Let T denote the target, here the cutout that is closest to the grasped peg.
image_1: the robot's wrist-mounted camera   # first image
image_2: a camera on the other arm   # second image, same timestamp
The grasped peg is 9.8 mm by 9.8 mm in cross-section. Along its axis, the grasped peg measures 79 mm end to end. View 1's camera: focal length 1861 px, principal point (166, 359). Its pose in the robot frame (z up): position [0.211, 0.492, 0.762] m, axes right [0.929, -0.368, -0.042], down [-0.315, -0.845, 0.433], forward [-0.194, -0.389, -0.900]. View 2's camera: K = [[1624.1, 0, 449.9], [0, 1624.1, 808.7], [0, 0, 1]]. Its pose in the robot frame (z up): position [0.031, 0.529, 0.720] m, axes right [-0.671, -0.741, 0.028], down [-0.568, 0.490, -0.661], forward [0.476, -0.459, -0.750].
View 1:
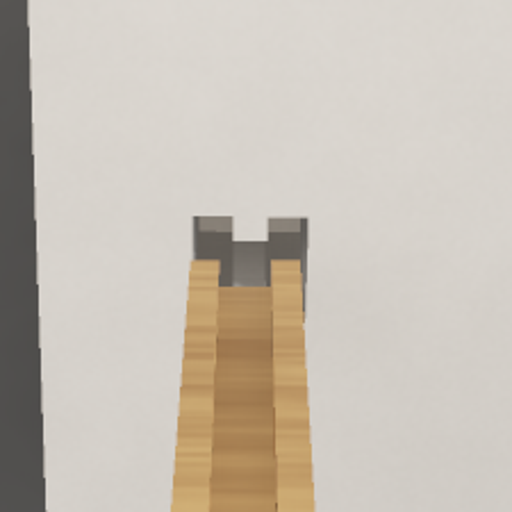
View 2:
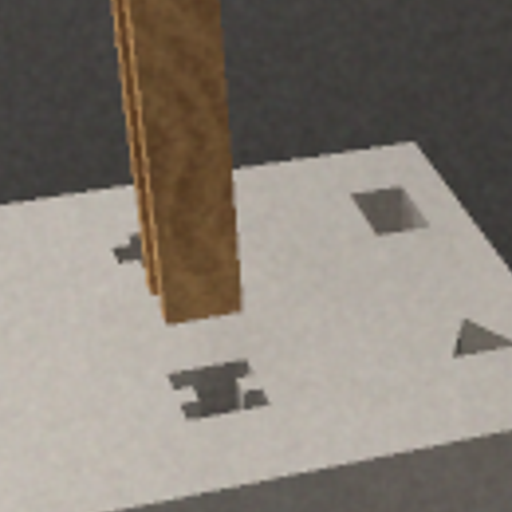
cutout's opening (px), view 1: (249, 270)
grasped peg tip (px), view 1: (244, 310)
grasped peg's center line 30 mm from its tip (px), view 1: (243, 471)
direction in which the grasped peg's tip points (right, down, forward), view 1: [0.04, -0.43, 0.90]
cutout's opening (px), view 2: (217, 389)
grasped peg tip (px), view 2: (194, 298)
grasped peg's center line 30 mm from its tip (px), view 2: (170, 58)
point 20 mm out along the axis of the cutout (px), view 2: (205, 251)
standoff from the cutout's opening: 14.1 mm
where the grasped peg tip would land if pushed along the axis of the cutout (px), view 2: (204, 393)
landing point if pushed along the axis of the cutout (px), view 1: (245, 251)
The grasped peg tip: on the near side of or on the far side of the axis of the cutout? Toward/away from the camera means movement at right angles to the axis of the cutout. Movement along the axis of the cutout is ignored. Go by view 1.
near side
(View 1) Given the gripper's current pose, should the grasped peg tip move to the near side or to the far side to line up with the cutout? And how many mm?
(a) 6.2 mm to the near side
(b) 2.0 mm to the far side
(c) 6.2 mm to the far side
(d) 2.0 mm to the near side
b
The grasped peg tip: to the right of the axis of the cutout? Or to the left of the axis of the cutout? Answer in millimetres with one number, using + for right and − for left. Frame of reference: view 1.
-0.4
